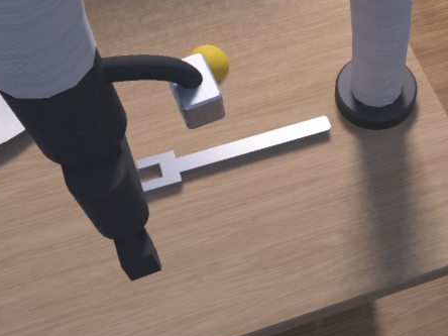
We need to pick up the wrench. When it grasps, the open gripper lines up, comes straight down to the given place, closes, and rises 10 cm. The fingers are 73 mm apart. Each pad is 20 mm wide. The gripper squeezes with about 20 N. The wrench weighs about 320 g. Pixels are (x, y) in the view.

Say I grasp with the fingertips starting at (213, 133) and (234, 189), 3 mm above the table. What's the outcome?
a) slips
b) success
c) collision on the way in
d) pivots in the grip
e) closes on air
b
